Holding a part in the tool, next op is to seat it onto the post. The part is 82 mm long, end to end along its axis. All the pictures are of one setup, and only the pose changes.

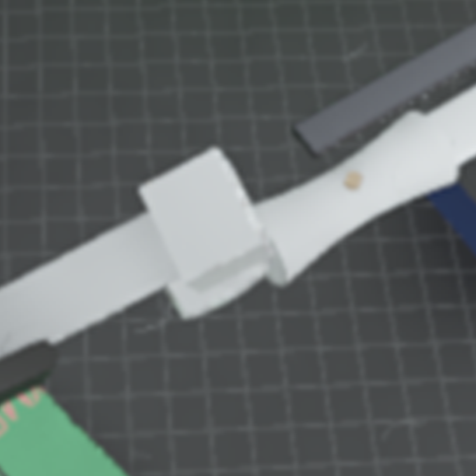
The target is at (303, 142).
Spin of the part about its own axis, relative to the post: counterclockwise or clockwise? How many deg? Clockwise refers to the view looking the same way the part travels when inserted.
5 degrees clockwise
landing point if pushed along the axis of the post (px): (311, 164)

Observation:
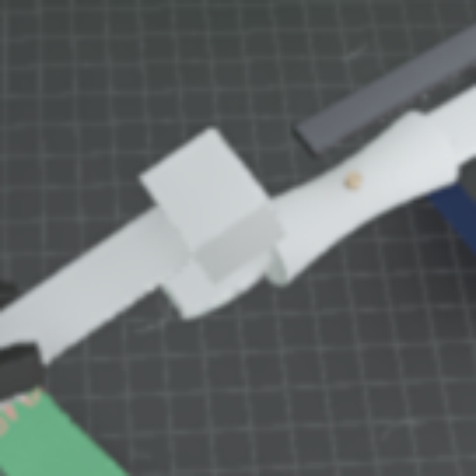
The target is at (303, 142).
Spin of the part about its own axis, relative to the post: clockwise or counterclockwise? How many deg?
14 degrees counterclockwise
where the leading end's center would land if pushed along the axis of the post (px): (311, 146)

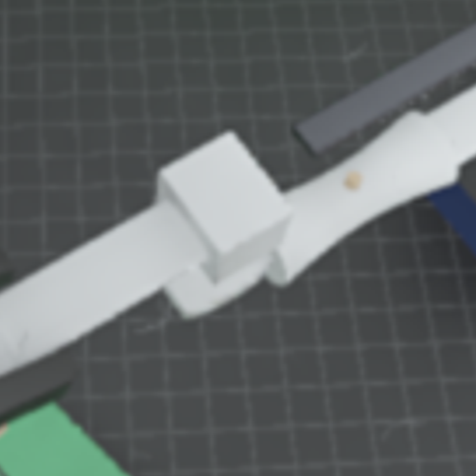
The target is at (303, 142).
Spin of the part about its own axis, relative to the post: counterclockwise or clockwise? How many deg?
0 degrees
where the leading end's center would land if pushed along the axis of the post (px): (303, 161)

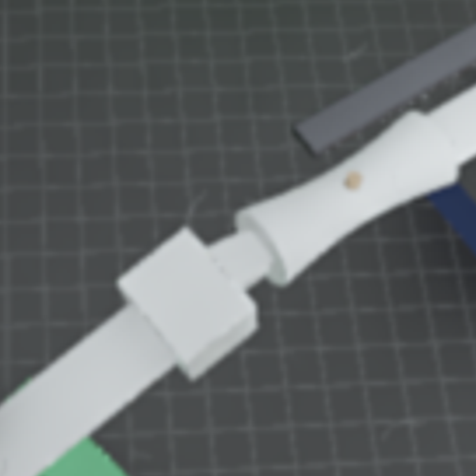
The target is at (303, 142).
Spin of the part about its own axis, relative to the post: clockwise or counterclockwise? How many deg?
0 degrees
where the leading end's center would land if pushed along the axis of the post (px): (329, 213)

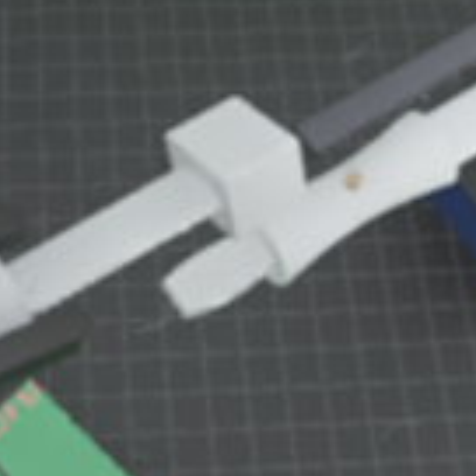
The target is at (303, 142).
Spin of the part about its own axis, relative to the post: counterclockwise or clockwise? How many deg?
26 degrees counterclockwise
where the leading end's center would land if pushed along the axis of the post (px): (295, 133)
